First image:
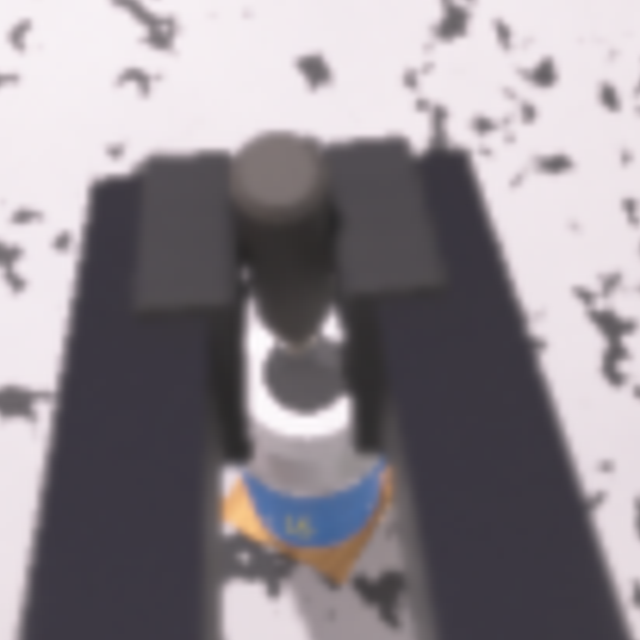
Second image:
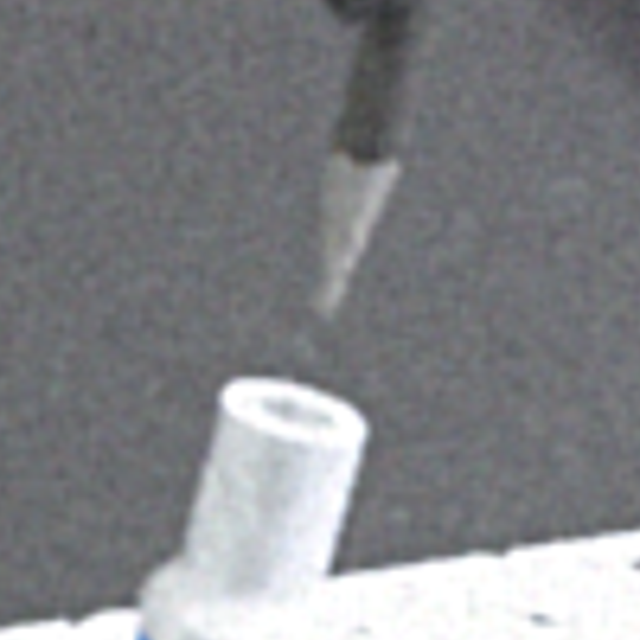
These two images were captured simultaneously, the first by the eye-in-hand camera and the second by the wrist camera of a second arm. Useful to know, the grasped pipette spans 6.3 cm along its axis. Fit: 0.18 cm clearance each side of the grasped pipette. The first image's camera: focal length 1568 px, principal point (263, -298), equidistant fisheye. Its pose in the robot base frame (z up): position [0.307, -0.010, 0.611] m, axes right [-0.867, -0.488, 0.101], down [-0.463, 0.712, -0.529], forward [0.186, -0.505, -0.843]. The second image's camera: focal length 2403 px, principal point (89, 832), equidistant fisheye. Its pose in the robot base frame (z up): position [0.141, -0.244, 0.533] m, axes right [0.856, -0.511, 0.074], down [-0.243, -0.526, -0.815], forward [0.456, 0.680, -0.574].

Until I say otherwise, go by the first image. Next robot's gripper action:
It's lined up and straight, so guide it straight in.
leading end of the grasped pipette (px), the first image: (298, 350)
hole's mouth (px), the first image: (306, 372)
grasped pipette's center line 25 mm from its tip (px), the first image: (292, 295)
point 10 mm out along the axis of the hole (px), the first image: (304, 354)
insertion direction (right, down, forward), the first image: [0.04, 0.60, 0.80]
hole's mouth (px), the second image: (294, 411)
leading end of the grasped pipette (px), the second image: (322, 314)
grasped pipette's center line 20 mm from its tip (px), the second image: (367, 149)
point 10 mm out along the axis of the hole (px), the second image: (315, 331)
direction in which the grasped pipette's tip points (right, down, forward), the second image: [-0.22, 0.85, 0.49]
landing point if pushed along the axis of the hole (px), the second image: (296, 410)
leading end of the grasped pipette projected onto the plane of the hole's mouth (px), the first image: (300, 372)
